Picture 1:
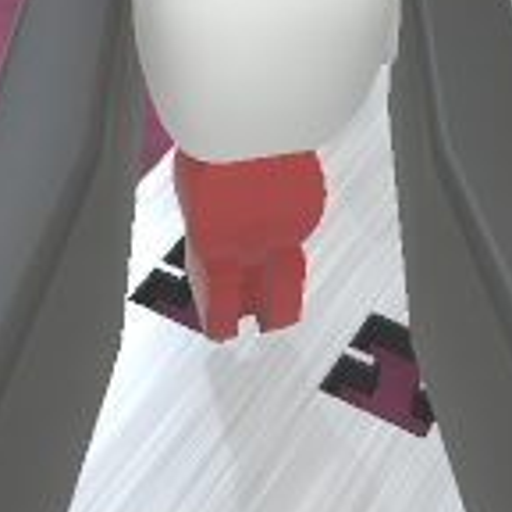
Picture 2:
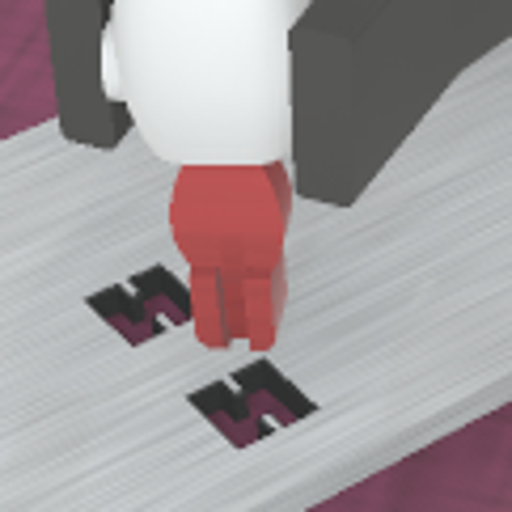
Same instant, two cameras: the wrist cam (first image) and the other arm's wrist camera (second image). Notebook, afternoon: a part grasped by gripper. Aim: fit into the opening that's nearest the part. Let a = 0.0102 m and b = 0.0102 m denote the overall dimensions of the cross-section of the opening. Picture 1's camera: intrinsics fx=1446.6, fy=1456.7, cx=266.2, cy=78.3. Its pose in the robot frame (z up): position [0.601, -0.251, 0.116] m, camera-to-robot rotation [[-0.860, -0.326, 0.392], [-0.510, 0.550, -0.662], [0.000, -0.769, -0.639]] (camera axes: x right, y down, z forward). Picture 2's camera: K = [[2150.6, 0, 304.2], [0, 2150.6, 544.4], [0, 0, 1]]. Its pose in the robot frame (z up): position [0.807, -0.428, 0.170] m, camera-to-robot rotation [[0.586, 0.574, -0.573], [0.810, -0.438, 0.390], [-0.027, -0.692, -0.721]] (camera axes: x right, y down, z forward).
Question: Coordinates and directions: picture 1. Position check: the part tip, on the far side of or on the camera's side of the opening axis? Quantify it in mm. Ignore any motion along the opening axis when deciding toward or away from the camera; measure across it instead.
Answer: 6.7 mm to the camera's side

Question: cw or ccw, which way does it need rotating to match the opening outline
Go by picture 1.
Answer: ccw

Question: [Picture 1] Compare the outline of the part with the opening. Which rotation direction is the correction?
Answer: Counterclockwise

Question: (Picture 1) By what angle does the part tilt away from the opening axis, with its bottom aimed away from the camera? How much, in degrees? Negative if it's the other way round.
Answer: 2.5

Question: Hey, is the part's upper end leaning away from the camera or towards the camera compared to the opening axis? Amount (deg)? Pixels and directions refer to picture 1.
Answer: 2.5° towards

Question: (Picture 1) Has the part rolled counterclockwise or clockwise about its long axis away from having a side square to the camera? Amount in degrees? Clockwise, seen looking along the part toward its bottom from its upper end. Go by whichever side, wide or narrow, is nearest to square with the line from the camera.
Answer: 17.5° counterclockwise

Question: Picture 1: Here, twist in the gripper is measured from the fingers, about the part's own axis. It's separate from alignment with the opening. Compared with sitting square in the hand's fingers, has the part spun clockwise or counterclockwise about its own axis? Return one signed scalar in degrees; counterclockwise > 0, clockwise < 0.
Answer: 15.2

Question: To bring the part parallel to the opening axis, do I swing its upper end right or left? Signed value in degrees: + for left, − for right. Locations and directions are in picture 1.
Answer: 3.1

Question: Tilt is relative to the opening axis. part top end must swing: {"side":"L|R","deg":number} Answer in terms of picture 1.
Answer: {"side":"L","deg":3.1}

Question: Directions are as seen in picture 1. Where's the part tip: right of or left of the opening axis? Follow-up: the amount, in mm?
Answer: 3.4 mm right

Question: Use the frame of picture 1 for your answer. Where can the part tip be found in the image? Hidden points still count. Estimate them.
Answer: (240, 307)

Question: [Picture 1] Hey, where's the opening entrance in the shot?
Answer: (203, 284)

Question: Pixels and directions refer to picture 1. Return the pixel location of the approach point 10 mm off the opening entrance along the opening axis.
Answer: (201, 213)

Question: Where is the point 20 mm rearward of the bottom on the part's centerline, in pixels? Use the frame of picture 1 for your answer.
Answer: (250, 158)

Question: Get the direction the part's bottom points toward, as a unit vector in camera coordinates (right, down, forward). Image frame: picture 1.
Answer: [-0.06, 0.74, 0.67]

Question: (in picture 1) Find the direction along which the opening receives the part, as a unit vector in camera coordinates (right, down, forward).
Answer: [0.00, 0.77, 0.64]

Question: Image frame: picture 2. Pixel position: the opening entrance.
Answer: (251, 402)

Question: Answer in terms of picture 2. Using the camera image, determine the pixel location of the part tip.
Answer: (243, 332)

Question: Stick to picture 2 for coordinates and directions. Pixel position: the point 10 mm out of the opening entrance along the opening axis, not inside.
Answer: (247, 334)

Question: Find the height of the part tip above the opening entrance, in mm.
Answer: 3.9

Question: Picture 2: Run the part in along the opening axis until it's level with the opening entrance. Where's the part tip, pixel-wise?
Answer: (245, 358)

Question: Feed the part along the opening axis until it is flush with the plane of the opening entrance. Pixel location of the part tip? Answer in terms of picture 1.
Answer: (240, 335)

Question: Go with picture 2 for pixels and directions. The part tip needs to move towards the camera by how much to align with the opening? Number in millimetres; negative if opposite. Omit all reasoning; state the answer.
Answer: 7.5

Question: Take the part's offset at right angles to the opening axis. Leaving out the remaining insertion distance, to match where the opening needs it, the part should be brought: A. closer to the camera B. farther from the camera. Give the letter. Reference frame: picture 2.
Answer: A
